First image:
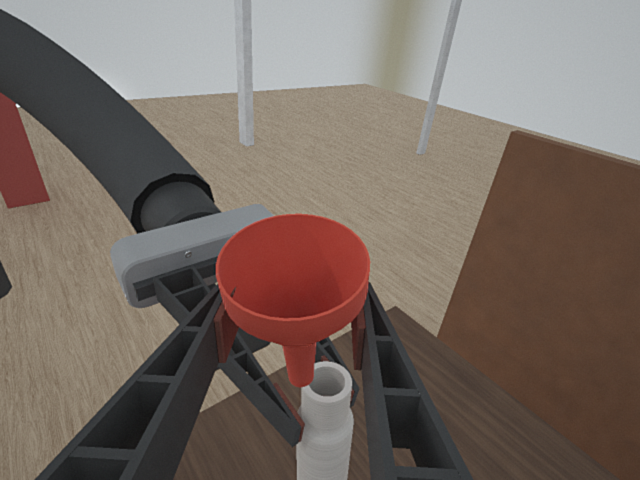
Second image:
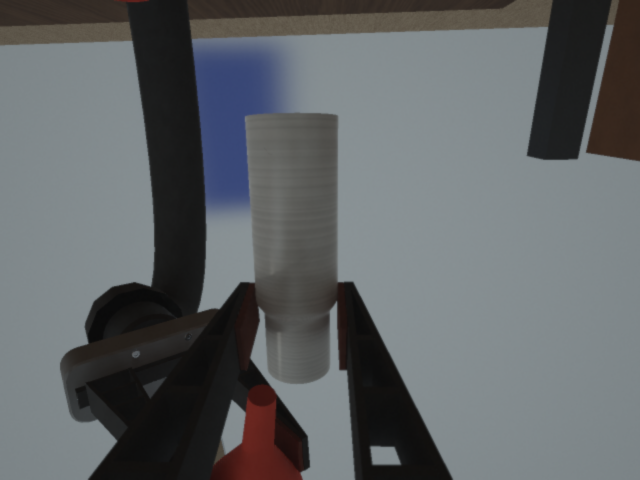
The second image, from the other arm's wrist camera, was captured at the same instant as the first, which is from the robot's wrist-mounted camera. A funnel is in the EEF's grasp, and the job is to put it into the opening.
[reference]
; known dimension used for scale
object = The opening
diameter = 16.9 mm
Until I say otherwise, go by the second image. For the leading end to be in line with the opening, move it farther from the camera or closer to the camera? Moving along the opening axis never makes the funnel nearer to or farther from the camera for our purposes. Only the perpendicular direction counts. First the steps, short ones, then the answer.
The second image: leading end at [262, 395], opening at [298, 364]
The first image: leading end at [301, 375], opening at [326, 380]
Let g be the gap along the axis, d the offset away from the second image's camera, and s the offset to the right in the second image
s ≈ -13.8 mm
In the second image it looks 10.2 mm out along the axis: 0.84 g - 0.54 d - 0.03 s = 10.2
In the first image it looks -10.7 mm across the axis (right is positive): 0.54 d + 0.84 s = -10.7
Solving: g = 12.7 mm, d = 1.7 mm
Answer: Closer

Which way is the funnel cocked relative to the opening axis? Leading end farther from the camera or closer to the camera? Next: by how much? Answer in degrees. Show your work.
Leading end at [262, 395]
30 mm back along its center line: [257, 450]
If it were straight, that would be at [266, 460]
The difference has a component of 9.6 px farther from the camera
At about 2.01 px/mm, that's 9.6 / 2.01 = 4.8 mm
Its rear end leans asin(4.8 / 30) = 9° that way, so its leading end points closer to the camera
Answer: 9° closer

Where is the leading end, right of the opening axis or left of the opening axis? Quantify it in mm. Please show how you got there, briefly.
Leading end at [262, 395], opening at [298, 364]
Gap along the axis ≈ 12.8 mm
Pushed straight in, it lands at [260, 364]
Its miss has a component of 38.5 px left
Scale that way ≈ 2.78 px/mm
Offset = 38.5 / 2.78 = 13.8 mm
Answer: 13.8 mm left

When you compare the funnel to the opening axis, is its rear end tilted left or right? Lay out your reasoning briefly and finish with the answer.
Leading end at [262, 395]
30 mm back along its center line: [257, 450]
If it were straight, that would be at [266, 460]
The difference has a component of 9.1 px left
At about 2.54 px/mm, that's 9.1 / 2.54 = 3.6 mm
Its rear end leans asin(3.6 / 30) = 7° that way, so its leading end points right
Answer: Left

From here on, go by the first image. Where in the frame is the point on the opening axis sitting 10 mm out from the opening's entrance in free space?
[327, 365]

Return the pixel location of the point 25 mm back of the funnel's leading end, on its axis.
[298, 340]

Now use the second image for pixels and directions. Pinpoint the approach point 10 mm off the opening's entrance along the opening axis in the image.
[299, 388]

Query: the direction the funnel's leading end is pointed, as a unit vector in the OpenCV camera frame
[0.12, -0.91, -0.40]

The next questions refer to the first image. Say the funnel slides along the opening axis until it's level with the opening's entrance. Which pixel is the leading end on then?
[301, 396]

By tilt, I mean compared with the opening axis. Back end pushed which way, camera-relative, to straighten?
Away from the camera.

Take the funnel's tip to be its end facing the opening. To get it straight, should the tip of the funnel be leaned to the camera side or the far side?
Lean it 11° to the camera side.
